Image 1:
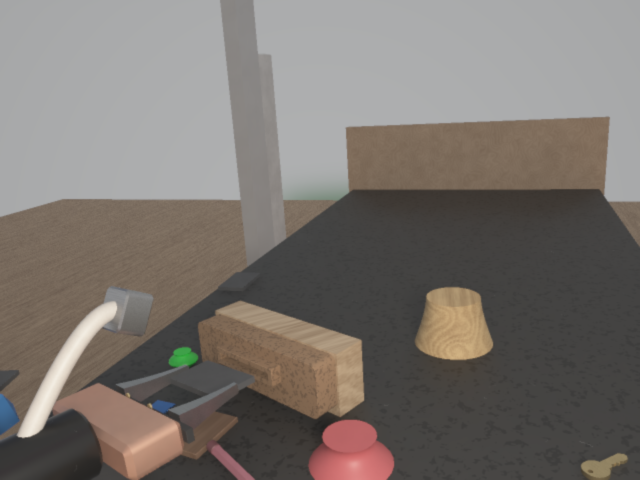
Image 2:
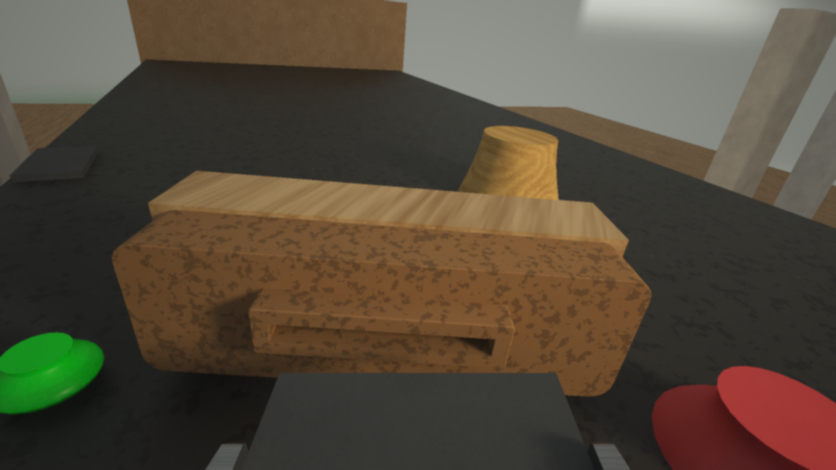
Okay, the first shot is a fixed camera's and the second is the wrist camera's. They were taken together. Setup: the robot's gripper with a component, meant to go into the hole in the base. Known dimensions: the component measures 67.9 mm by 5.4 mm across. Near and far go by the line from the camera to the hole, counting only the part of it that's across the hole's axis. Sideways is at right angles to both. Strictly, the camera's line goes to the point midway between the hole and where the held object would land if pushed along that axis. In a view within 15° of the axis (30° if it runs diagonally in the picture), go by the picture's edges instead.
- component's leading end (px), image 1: (230,370)
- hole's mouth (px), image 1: (243,366)
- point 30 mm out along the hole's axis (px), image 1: (217,379)
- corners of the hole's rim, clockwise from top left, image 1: (220,352), (267,373), (268,380), (220,359)
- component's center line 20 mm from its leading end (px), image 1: (212,379)
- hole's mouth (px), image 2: (382,340)
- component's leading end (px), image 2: (417,380)
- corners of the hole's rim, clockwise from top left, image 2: (266,324), (495,339), (491,356), (268,341)
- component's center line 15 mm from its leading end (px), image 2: (417,434)
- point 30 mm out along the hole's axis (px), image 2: (372,427)
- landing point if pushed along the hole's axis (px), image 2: (417,320)
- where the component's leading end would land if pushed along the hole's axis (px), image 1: (249,360)

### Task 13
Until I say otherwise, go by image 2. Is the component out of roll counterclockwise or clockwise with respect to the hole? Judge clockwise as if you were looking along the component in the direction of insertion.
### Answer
counterclockwise

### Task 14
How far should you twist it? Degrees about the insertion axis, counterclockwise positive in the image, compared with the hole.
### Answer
-5

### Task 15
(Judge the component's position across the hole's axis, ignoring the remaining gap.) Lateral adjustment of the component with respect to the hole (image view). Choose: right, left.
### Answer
Left

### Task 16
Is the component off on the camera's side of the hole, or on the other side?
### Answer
the camera's side

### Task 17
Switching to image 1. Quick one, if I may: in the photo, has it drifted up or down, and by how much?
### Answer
Up, 1.8 mm
